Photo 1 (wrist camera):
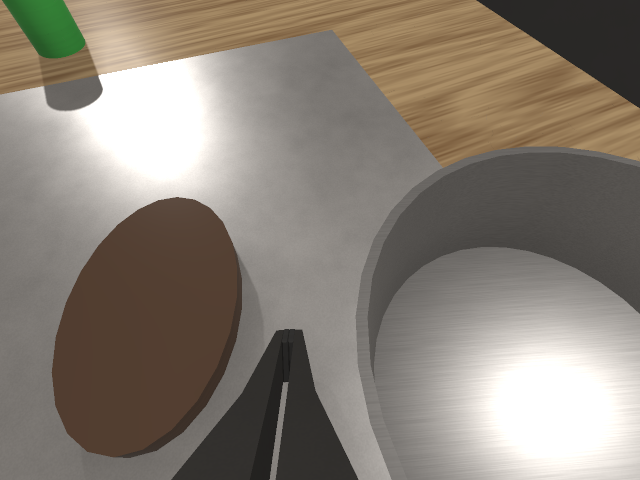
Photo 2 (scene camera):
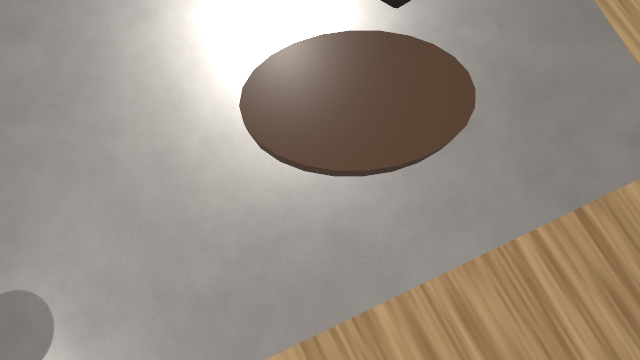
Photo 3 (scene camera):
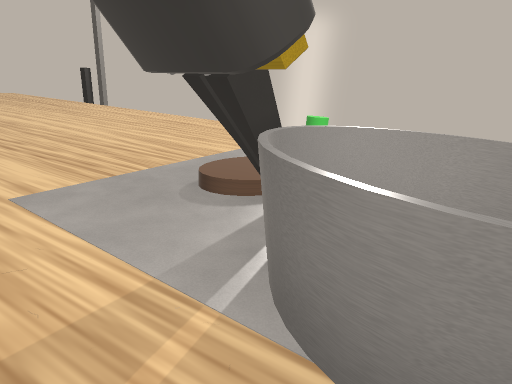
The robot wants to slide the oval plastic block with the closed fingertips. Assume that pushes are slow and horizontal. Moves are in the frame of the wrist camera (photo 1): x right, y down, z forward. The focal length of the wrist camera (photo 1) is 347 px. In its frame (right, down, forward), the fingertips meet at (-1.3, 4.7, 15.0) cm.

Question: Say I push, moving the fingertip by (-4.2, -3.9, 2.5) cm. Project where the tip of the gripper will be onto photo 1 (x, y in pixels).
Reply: (211, 254)

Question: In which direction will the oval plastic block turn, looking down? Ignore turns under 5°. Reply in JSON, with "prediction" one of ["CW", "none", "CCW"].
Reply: {"prediction": "CCW"}

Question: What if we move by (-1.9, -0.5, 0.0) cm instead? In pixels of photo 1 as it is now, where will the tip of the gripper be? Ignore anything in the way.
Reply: (245, 336)
